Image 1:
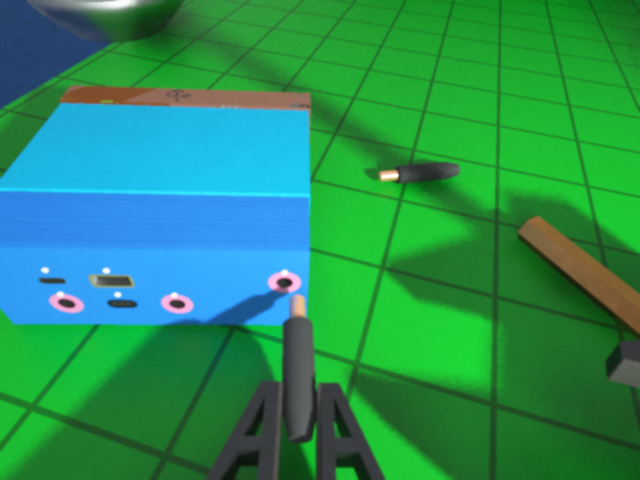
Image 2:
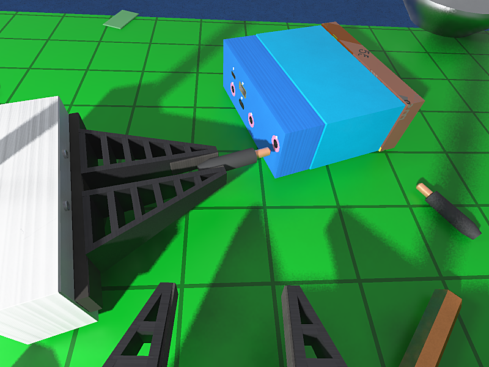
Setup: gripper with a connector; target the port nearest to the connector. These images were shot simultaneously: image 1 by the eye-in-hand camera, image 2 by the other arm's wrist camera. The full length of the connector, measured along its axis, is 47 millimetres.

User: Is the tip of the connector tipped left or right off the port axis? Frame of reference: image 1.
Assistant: left

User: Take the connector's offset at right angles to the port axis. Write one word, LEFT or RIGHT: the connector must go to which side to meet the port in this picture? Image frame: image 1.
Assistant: LEFT

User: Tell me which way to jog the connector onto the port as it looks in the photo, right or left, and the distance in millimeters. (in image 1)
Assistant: Left, 4.4 millimeters

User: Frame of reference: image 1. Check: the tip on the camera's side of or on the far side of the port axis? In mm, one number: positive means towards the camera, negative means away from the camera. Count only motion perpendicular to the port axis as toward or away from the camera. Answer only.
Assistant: -0.1
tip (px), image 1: (296, 297)
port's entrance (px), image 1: (284, 282)
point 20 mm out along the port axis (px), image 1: (282, 331)
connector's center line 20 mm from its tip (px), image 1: (298, 349)
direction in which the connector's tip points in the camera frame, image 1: [-0.06, -0.72, 0.70]
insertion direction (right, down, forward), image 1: [-0.03, -0.72, 0.70]
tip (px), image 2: (269, 150)
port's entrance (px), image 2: (275, 143)
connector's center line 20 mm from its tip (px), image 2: (240, 158)
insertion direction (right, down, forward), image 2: [0.93, -0.26, 0.27]
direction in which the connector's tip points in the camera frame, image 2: [0.92, -0.28, 0.29]
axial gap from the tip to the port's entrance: 6.4 mm
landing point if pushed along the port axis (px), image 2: (278, 148)
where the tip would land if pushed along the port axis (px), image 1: (297, 283)
